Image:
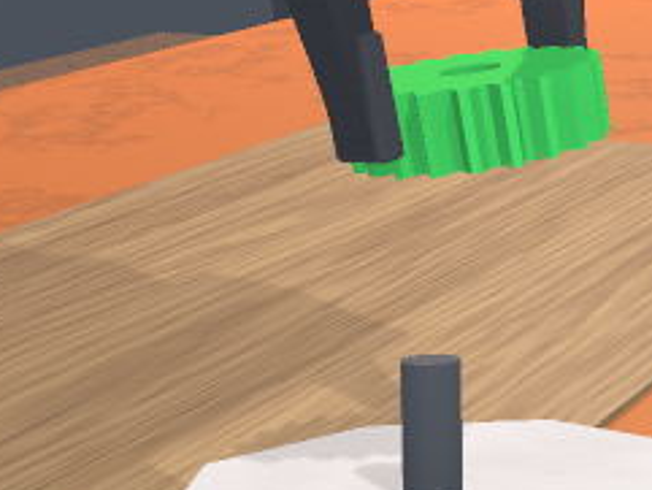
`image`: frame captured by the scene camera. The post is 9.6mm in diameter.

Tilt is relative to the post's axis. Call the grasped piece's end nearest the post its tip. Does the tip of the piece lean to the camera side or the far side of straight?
It leans to the far side, by 8°.
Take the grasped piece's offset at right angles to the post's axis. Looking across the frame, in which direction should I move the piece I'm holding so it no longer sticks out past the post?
To the left.
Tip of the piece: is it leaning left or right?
Right.
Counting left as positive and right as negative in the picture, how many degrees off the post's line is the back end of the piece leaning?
9°
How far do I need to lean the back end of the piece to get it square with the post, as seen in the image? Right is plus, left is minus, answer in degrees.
9°
